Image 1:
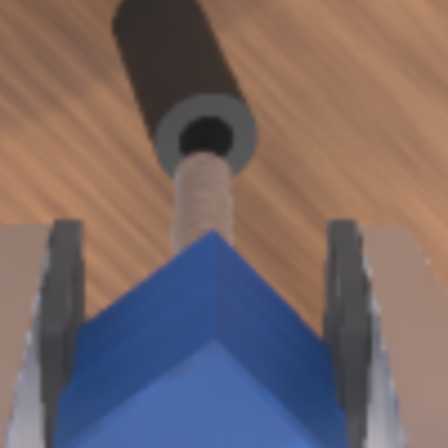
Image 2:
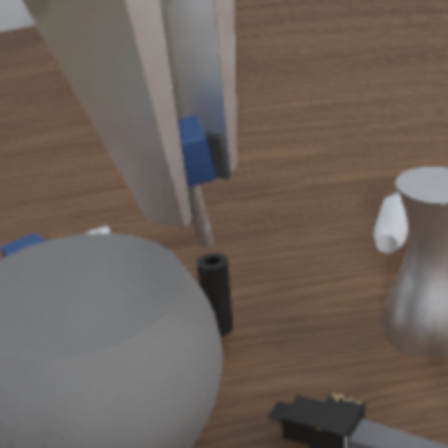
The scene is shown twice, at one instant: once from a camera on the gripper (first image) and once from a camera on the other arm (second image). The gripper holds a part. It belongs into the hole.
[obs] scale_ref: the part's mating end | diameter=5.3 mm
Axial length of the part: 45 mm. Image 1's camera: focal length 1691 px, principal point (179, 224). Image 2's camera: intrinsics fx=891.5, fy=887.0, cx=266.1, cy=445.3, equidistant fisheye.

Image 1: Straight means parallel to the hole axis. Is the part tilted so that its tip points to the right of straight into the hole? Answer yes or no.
yes

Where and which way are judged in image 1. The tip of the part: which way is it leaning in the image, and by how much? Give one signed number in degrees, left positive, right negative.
-10°

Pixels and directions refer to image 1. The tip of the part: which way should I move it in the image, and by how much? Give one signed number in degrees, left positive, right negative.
10°

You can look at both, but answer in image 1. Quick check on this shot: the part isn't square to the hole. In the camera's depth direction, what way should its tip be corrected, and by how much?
Toward the camera, 5°

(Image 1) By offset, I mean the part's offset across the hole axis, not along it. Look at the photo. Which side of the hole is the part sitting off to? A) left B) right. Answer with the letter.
A

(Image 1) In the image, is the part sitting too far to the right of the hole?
No

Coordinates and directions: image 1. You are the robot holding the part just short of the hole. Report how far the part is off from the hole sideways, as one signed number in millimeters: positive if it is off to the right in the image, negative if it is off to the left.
-1 mm

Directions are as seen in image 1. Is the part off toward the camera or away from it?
toward
